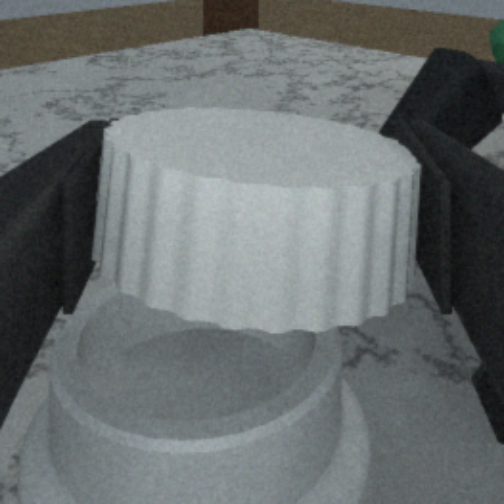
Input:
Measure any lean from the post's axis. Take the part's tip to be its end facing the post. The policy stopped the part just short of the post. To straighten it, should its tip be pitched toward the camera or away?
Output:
Its tip should be pitched away from the camera.
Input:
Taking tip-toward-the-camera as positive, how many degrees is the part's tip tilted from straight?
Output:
5.7 degrees
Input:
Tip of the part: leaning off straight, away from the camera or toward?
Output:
Toward
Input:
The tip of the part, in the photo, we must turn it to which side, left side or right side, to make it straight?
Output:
right
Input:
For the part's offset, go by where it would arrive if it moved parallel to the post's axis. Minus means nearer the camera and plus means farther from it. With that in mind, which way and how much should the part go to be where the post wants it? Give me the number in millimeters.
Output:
+0.8 mm
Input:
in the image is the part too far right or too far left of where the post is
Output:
too far right
